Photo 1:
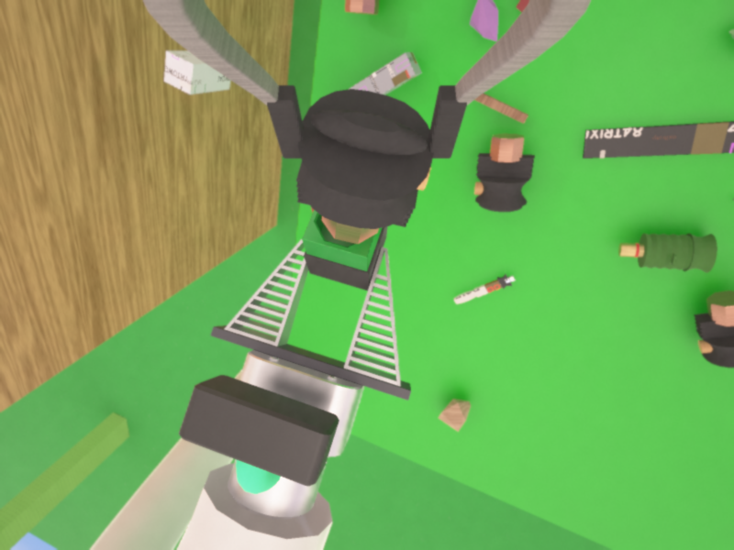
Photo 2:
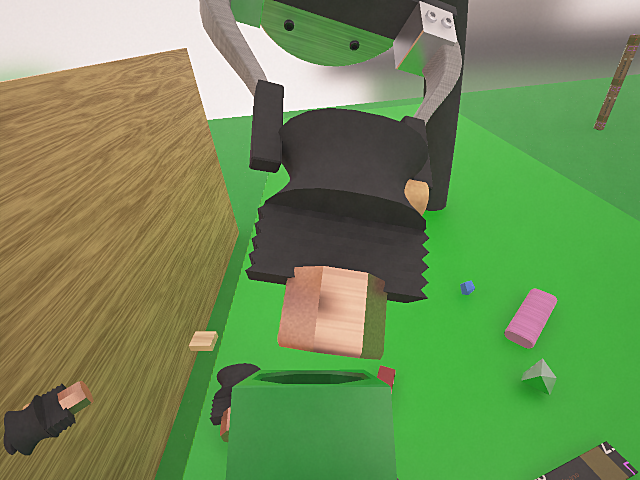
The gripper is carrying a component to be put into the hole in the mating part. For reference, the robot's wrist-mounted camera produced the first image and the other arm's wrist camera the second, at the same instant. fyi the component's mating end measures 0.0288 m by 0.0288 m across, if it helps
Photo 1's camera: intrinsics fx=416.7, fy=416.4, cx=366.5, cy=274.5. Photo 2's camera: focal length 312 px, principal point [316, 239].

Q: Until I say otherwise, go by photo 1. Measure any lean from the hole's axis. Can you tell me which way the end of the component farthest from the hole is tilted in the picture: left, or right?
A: Right

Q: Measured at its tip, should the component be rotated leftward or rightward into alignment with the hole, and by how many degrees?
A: Rightward, 7°

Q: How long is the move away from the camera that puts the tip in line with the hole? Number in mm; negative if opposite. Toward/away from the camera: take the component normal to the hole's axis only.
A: 3

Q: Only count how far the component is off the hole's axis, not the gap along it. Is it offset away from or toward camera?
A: Toward

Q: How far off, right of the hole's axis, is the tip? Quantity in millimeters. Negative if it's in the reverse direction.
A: 3

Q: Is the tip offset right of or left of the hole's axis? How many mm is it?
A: right, 3 mm
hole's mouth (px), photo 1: [345, 219]
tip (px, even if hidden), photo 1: [351, 217]
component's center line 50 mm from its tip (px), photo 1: [363, 162]
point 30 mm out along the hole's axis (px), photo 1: [342, 188]
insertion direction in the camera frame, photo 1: [0.00, 0.36, 0.93]
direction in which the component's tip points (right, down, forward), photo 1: [-0.13, 0.32, 0.94]
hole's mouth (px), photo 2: [311, 376]
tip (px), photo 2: [327, 352]
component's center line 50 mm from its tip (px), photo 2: [345, 192]
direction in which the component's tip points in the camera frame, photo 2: [-0.13, 0.95, -0.30]
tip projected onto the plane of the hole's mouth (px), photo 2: [327, 376]
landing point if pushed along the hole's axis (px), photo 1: [352, 223]

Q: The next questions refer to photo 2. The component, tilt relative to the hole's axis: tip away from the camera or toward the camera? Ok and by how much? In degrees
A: 0°
